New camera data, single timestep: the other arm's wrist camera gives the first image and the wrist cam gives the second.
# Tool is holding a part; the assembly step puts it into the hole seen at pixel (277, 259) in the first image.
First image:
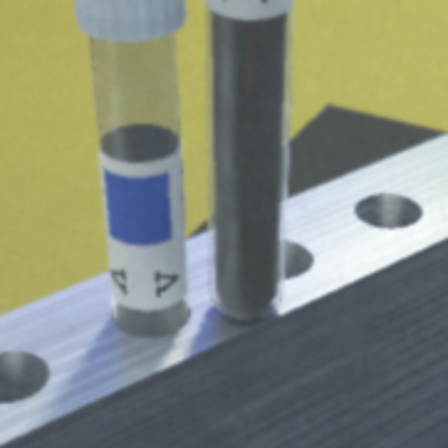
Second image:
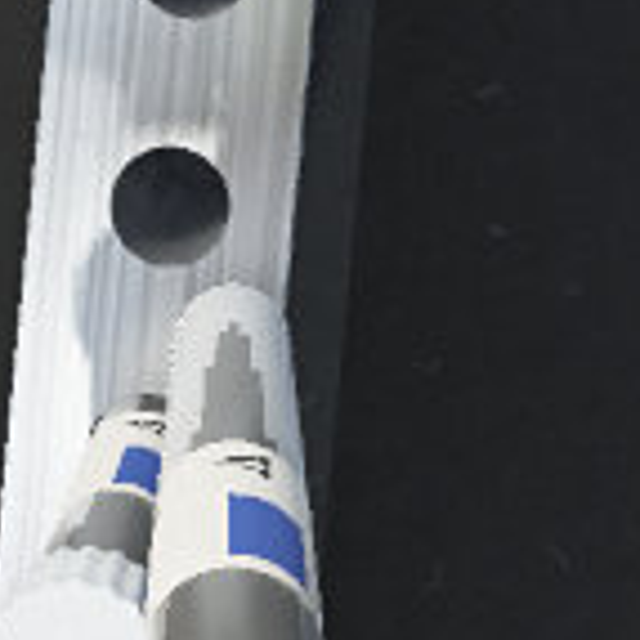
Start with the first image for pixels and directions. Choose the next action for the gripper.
Swing the part's rear end 3° farther from the camera, pivoting on its tip. Shift the part 5 mm right and 13 mm farther from the camera. Then slide it straight in.
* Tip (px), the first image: (246,297)
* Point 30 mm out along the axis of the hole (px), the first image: (278,93)
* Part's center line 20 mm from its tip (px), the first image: (247,190)
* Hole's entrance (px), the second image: (169,206)
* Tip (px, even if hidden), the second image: (232,340)
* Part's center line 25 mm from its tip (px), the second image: (232,418)
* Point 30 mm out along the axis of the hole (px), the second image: (139,267)
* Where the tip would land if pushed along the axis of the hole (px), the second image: (233,336)
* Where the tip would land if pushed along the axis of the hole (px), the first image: (246,307)
